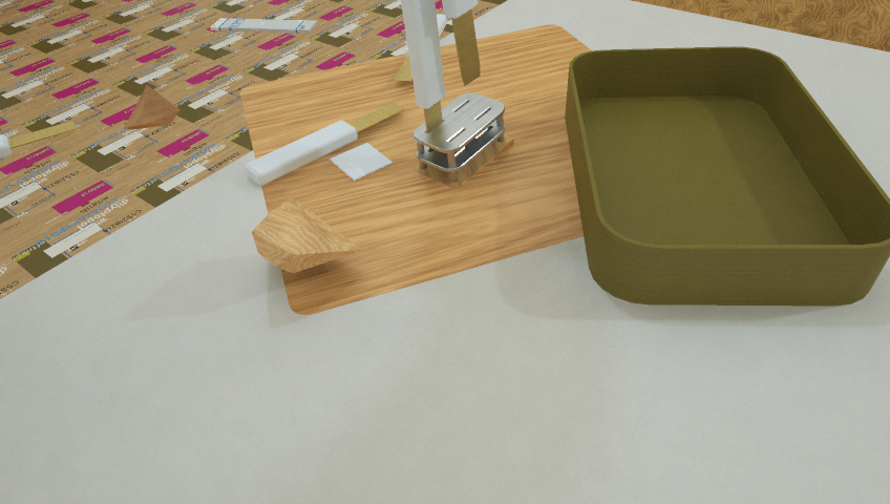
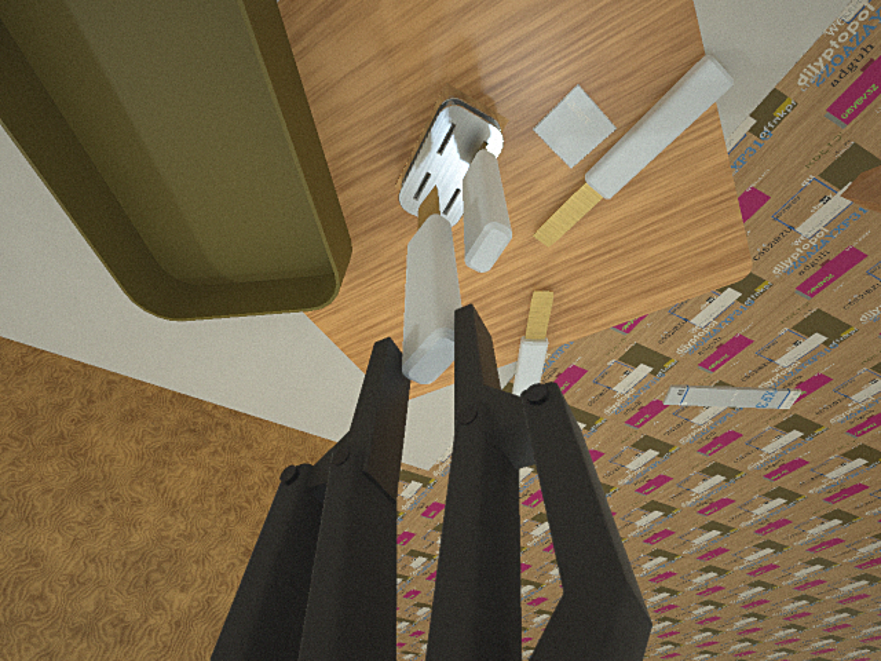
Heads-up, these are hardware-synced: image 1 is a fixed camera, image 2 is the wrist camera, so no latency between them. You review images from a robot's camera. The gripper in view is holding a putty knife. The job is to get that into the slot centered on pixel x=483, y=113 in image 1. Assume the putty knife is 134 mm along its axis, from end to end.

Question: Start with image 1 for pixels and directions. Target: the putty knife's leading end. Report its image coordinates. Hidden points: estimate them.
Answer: (472, 80)
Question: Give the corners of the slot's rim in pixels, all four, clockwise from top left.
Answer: (474, 118), (489, 107), (491, 107), (477, 119)
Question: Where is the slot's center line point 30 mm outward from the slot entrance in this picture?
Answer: (480, 74)
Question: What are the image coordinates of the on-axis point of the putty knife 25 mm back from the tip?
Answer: (466, 46)
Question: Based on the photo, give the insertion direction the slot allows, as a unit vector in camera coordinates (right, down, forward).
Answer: [0.10, 0.70, 0.71]
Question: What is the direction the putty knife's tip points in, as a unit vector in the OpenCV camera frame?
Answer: [0.17, 0.67, 0.73]
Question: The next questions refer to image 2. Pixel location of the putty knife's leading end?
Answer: (427, 195)
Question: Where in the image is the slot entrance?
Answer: (422, 186)
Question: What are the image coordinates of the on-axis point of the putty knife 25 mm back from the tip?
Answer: (428, 214)
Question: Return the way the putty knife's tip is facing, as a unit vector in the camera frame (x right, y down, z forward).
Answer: [-0.04, -0.57, 0.82]
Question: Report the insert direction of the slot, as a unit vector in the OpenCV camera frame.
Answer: [0.02, -0.61, 0.79]
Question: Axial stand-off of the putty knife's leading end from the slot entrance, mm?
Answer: 29.1 mm
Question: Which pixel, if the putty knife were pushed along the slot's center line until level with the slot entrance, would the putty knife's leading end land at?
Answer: (429, 175)
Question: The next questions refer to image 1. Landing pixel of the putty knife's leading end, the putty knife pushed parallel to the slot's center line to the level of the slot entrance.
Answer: (475, 118)
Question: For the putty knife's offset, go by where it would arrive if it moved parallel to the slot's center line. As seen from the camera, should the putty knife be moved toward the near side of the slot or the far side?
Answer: far
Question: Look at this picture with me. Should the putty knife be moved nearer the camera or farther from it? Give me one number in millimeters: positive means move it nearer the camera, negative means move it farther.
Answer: -5.6 mm
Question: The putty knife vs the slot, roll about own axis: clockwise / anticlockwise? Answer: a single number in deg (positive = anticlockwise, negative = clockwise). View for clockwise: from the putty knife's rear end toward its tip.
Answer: -9
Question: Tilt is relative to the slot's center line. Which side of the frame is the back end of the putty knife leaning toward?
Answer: Left
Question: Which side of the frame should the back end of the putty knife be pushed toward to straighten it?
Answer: Right
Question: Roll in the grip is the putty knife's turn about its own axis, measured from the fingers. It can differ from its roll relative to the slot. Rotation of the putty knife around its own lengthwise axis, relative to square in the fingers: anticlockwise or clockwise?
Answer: anticlockwise
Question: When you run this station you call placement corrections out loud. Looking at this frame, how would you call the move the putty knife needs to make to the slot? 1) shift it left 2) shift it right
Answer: 2
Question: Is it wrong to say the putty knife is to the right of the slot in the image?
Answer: Yes
